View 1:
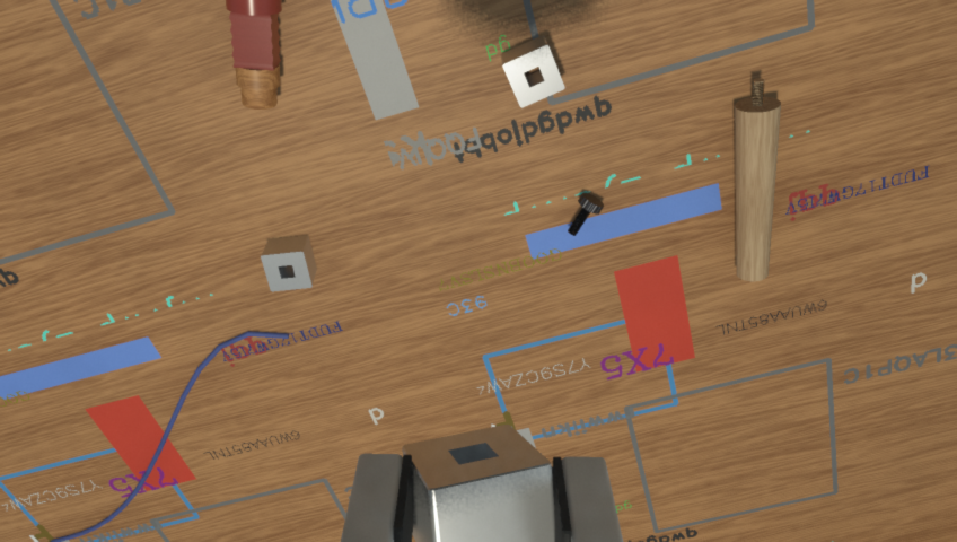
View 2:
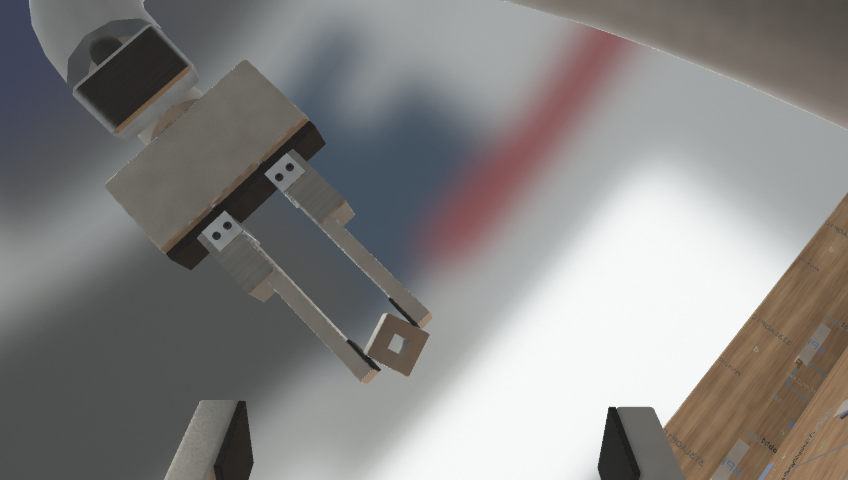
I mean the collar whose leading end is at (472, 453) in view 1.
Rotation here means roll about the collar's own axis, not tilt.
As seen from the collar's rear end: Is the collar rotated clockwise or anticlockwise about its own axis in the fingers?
Clockwise
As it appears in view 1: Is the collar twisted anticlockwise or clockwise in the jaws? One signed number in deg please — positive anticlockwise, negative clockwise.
+18
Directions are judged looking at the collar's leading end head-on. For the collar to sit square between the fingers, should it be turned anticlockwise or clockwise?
Clockwise
